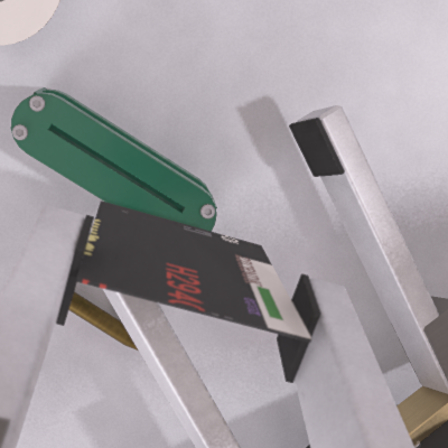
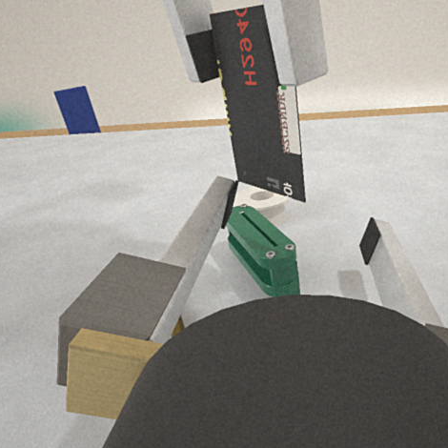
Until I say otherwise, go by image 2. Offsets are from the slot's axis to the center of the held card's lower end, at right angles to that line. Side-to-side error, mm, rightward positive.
9.7 mm
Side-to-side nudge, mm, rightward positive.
-9.7 mm
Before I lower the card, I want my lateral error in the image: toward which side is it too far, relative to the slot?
The right.
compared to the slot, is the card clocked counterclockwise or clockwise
counterclockwise
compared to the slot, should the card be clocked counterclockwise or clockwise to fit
clockwise
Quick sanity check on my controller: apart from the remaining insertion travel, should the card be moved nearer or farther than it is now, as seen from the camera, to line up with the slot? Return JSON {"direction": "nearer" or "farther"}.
{"direction": "farther"}
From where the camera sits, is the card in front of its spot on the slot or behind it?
in front
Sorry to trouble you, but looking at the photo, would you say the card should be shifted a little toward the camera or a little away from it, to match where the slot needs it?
away
